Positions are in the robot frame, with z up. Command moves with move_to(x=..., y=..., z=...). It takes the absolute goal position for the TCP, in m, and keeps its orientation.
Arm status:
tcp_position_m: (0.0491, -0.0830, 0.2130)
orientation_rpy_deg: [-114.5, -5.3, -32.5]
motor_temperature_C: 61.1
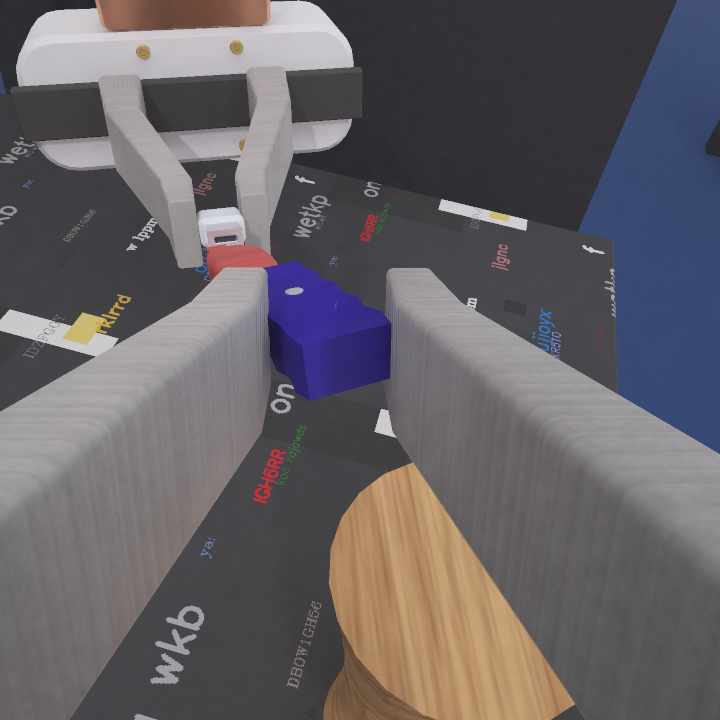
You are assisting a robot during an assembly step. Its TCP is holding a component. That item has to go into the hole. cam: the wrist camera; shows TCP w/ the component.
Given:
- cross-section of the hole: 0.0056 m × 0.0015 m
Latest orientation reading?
[-114.5, -5.3, -32.5]
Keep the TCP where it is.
move_to(x=0.0491, y=-0.0830, z=0.2130)
